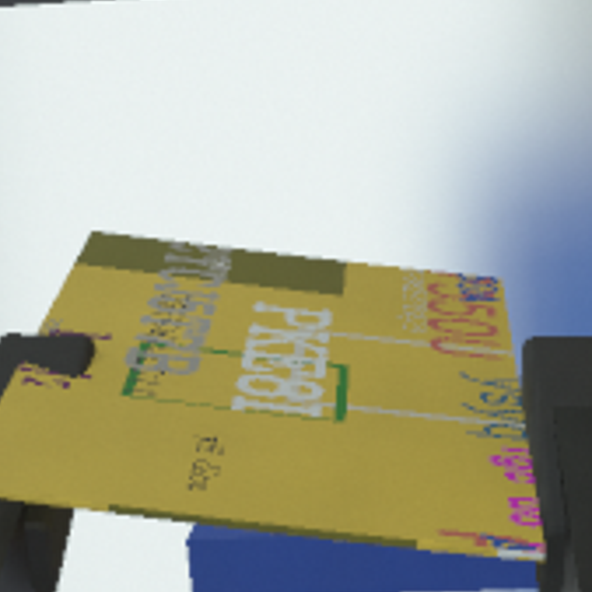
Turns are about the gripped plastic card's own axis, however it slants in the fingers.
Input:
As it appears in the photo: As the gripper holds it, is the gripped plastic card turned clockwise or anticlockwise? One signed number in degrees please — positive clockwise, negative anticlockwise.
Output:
7

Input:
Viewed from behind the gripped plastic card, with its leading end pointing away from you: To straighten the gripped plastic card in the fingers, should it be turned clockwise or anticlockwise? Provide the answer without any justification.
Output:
Anticlockwise
